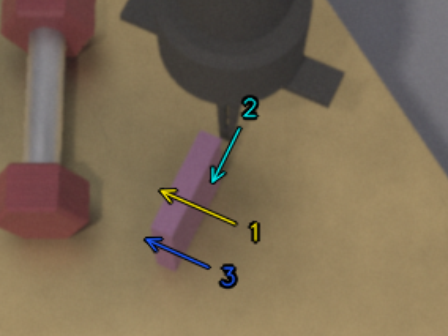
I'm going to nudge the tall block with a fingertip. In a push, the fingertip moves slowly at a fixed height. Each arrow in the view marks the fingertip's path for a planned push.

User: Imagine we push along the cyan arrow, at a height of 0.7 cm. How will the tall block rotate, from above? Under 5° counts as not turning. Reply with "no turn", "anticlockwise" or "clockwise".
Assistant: no turn
